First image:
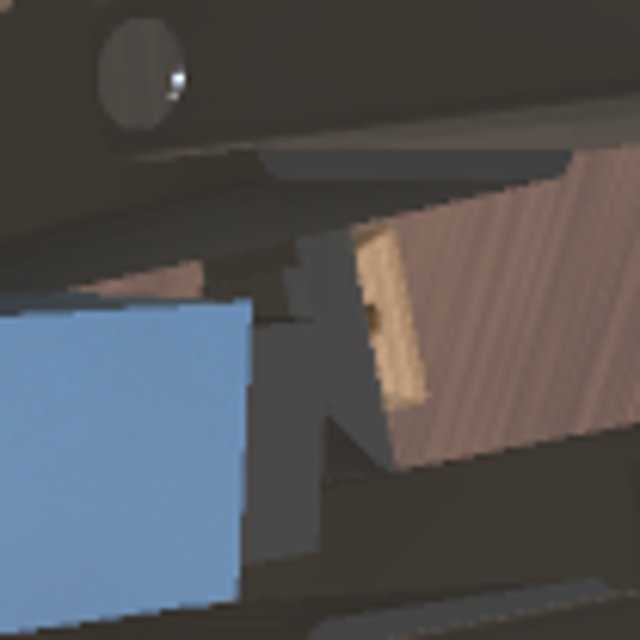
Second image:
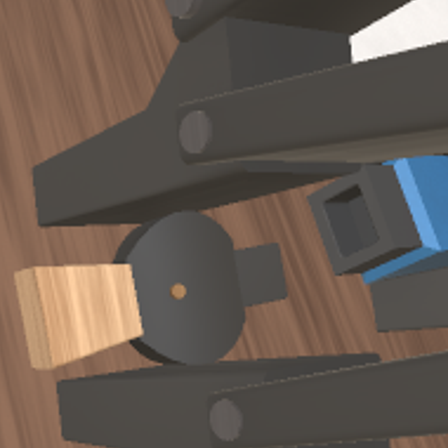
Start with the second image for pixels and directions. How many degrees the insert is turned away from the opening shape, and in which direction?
15° clockwise

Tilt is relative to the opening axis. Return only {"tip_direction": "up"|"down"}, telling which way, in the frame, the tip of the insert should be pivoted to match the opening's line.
{"tip_direction": "down"}

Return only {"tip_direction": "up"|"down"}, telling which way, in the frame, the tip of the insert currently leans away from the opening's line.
{"tip_direction": "up"}

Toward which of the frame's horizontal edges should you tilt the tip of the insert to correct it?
Toward the bottom edge

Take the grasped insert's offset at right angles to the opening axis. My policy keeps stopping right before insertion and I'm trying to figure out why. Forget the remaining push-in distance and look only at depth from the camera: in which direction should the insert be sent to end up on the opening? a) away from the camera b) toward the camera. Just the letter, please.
b

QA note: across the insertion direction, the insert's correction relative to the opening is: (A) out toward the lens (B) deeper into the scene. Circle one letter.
A

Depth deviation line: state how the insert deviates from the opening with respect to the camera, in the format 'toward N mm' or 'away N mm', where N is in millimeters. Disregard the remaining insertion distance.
away 6.0 mm

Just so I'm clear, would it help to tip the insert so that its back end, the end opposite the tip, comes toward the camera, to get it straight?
Yes

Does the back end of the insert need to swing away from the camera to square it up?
No

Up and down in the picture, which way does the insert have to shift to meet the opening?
Up

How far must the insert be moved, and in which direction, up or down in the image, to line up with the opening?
6.9 mm up

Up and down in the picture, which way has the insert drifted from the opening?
Down
